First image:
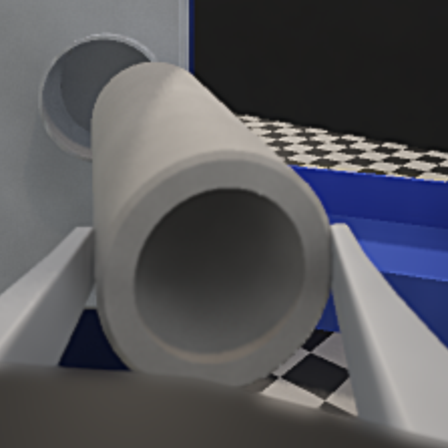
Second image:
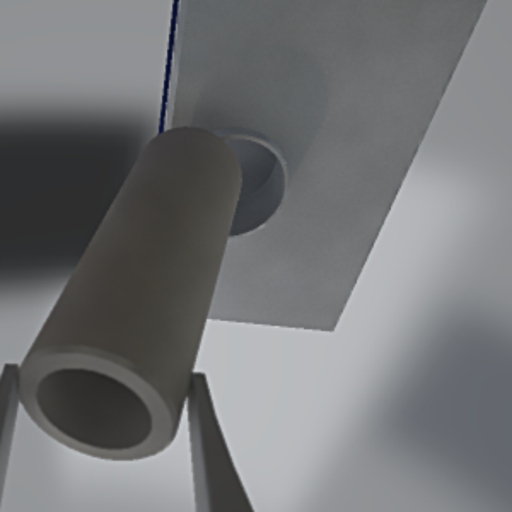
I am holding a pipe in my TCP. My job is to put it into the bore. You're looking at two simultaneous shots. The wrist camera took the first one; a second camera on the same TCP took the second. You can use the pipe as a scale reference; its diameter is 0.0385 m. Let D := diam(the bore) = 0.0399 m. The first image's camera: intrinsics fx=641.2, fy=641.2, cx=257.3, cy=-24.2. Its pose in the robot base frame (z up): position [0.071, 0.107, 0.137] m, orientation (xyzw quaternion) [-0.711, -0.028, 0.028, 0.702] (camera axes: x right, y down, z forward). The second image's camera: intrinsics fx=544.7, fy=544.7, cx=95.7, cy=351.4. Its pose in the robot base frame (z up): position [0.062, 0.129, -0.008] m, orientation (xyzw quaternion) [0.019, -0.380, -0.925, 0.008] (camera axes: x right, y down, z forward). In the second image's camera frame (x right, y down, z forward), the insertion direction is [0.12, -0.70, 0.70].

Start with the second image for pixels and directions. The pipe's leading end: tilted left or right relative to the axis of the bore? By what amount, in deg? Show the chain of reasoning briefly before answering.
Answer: Leading end at [187, 180]
50 mm back along its center line: [155, 258]
If it were straight, that would be at [186, 261]
The difference has a component of 31.4 px left
At about 3.39 px/mm, that's 31.4 / 3.39 = 9.3 mm
Its tail end leans asin(9.3 / 50) = 11° that way, so its leading end points right
Final answer: 11 deg right

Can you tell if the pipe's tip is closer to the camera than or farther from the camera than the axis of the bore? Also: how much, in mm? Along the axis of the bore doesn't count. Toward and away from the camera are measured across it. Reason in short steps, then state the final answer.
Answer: The second image: leading end at [187, 180], bore at [229, 191]
The first image: leading end at [152, 121], bore at [103, 99]
Let g be the gap along the axis, d the offset away from the second image's camera, and s the offset to the right in the second image
s ≈ -15.0 mm
In the second image it looks -6.3 mm out along the axis: 0.48 g + 0.87 d + 0.06 s = -6.3
In the first image it looks -4.2 mm out along the axis: 0.25 g - 0.59 d + 0.76 s = -4.2
Solving: g = 6.1 mm, d = -9.6 mm
Final answer: 9.6 mm closer
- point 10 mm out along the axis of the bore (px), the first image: [98, 105]
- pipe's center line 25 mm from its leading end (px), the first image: [161, 140]
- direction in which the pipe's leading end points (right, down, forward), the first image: [-0.26, 0.00, 0.97]
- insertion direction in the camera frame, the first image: [-0.07, -0.01, 1.00]
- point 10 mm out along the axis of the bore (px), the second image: [231, 204]
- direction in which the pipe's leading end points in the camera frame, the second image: [0.30, -0.68, 0.67]
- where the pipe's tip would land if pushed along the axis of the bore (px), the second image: [187, 171]
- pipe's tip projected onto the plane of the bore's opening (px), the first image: [154, 116]

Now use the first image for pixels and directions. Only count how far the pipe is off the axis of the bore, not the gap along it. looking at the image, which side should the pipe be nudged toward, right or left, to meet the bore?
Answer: left

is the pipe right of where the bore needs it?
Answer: yes
